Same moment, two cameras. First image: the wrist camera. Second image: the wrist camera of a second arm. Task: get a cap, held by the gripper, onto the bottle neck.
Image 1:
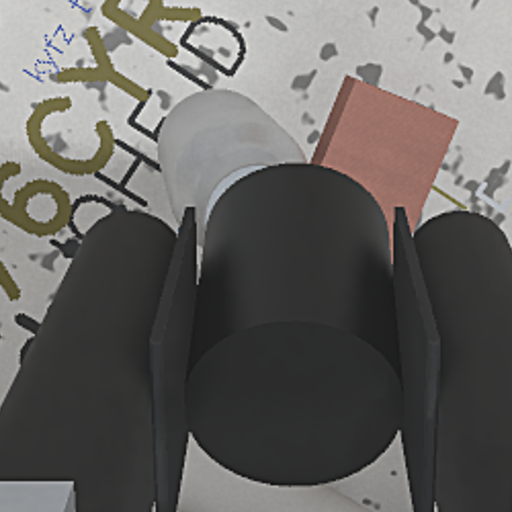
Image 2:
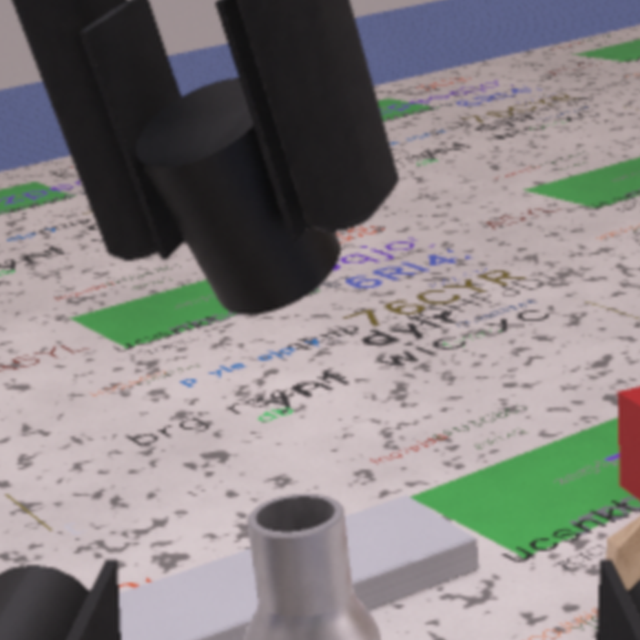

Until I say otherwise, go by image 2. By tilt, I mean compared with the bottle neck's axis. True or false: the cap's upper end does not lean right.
true

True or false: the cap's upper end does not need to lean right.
false

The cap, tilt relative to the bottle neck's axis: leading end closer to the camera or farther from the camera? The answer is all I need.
Farther

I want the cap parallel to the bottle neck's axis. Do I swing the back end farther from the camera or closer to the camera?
Farther

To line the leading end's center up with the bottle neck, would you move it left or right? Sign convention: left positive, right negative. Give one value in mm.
+2.2

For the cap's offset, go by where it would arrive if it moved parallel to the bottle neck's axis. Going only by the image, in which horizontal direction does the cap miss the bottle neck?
Rightward

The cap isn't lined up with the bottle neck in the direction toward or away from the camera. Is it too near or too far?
Too far
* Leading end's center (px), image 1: (296, 240)
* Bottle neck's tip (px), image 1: (258, 217)
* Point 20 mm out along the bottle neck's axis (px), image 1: (276, 247)
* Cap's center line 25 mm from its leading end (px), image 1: (294, 383)
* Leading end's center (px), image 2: (279, 270)
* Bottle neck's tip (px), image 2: (295, 513)
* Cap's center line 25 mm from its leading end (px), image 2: (211, 141)
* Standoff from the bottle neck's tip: 40.2 mm
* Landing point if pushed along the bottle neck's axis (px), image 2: (306, 499)
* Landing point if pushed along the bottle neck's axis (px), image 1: (256, 180)

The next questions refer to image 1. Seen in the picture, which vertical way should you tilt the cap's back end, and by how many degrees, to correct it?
Up, 22°

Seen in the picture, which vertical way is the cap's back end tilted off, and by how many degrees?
Down, 22°
